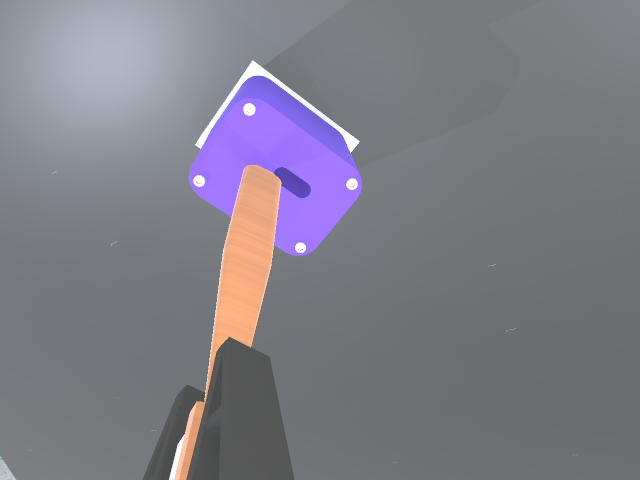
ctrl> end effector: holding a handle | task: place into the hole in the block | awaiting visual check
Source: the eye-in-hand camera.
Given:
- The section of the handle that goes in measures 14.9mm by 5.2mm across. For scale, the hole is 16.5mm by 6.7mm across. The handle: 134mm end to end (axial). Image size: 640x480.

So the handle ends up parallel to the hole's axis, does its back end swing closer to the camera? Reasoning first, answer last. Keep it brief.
If it were straight, the handle would be seen about 17° from end-on
It's seen about 28° from end-on
Its back end leans 28 - 17 = 11° farther from the camera, so its leading end points closer to the camera
Final answer: Yes
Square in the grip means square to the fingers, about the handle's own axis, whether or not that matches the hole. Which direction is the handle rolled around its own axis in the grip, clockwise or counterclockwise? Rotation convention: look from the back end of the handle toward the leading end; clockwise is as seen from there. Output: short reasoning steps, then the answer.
Across its leading end, its midline runs from [252, 167] to [274, 177]
Square in the fingers, that would run from [253, 165] to [273, 178]
So it's rolled about 8° counterclockwise
Final answer: Counterclockwise
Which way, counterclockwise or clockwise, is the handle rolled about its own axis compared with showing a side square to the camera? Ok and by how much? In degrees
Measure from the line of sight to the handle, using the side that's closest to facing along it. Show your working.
Across its leading end, its midline runs from [252, 167] to [274, 177]
Square to the camera, that would run from [251, 169] to [275, 174]
So it's rolled about 16° clockwise
Final answer: Clockwise, 16 degrees
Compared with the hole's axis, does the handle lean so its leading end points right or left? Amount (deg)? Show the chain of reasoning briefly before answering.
Leading end at [263, 172]
50 mm back along its center line: [248, 249]
If it were straight, that would be at [257, 223]
The difference has a component of 8.2 px left
At about 3.41 px/mm, that's 8.2 / 3.41 = 2.4 mm
Its back end leans asin(2.4 / 50) = 3° that way, so its leading end points right
Final answer: Right, 3 degrees
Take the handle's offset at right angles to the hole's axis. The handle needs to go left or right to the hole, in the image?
Right
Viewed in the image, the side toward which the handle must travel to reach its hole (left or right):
Right
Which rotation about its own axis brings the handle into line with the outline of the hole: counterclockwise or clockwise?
Clockwise
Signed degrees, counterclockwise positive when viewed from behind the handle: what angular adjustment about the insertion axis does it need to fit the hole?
-9
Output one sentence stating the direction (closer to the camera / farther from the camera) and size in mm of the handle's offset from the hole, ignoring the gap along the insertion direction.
The handle is 4.7 mm closer to the camera.
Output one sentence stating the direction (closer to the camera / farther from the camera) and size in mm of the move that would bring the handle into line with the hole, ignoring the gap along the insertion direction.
Move it 4.7 mm farther from the camera.
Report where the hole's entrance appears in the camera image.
[292, 182]
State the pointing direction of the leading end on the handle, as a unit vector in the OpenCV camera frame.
[0.00, -0.57, 0.82]
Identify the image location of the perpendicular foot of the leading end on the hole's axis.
[292, 185]
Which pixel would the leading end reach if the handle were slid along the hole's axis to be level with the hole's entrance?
[263, 169]
